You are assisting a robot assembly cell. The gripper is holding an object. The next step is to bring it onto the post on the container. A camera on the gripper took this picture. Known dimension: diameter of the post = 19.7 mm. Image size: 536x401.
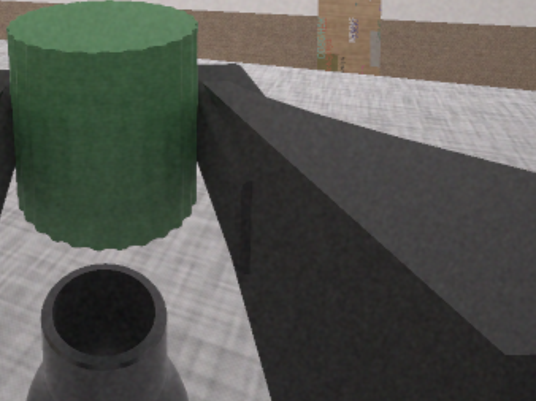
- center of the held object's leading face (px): (106, 186)
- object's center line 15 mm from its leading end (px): (104, 94)
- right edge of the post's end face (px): (166, 306)
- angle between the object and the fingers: 90°
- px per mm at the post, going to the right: 6.4
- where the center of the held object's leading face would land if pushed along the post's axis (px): (110, 299)
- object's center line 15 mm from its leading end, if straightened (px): (103, 93)

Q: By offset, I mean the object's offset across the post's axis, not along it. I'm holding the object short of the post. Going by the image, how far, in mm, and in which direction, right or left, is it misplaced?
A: 1 mm, right

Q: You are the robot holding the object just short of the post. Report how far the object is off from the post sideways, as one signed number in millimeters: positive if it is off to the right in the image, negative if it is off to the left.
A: +1 mm

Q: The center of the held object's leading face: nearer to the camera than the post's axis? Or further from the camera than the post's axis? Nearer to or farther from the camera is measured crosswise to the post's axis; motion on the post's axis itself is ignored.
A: further

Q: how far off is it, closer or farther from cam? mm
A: farther, 2 mm

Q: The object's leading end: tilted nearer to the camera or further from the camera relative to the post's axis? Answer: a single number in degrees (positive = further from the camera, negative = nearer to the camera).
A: +1

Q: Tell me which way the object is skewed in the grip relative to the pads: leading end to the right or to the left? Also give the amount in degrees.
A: 0°
